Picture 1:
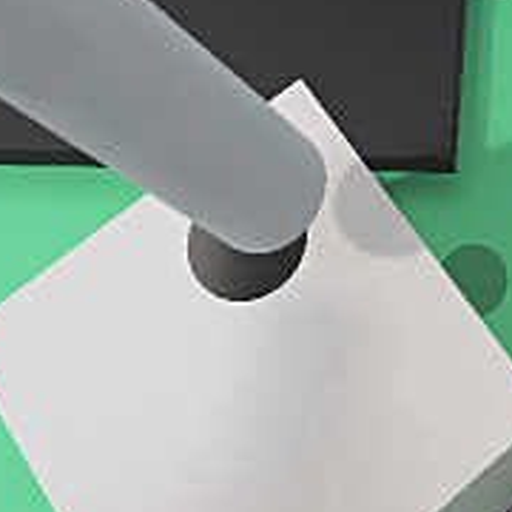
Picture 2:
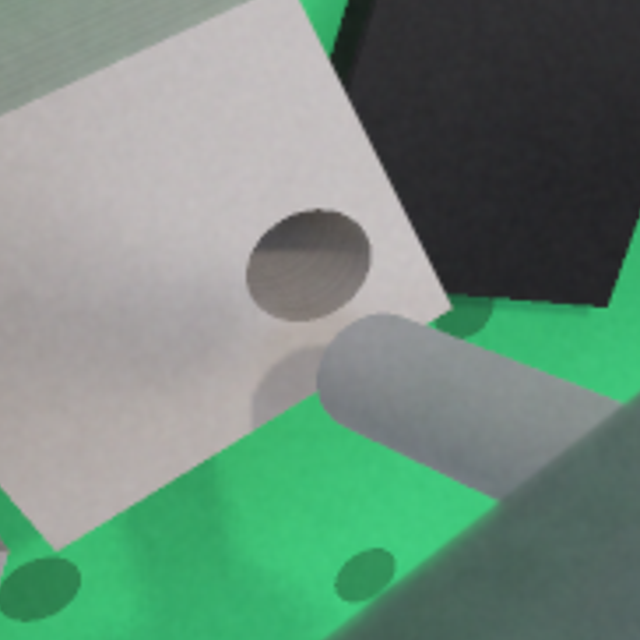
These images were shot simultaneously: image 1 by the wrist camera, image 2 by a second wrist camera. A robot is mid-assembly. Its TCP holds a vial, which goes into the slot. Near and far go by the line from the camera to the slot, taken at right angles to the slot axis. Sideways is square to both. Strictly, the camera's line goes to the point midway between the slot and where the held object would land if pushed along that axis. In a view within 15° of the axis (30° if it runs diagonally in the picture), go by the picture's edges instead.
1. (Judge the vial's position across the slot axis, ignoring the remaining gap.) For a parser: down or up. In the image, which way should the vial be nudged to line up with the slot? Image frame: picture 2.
up
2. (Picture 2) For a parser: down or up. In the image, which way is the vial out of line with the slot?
down
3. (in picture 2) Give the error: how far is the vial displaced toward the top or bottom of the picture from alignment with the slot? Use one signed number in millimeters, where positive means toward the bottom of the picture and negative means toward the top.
+5 mm
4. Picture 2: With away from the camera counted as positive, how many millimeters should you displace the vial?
-5 mm
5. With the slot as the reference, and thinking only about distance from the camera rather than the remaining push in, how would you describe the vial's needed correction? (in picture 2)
Closer to the camera
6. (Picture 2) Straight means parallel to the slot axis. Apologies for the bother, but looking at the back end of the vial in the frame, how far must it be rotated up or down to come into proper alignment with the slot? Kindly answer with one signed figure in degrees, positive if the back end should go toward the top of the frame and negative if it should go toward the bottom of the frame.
-10.4°
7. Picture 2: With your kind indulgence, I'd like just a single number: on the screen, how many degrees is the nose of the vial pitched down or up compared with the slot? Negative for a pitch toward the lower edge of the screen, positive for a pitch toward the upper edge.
-10.4°
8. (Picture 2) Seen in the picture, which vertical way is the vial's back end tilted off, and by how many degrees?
Up, 10.4°
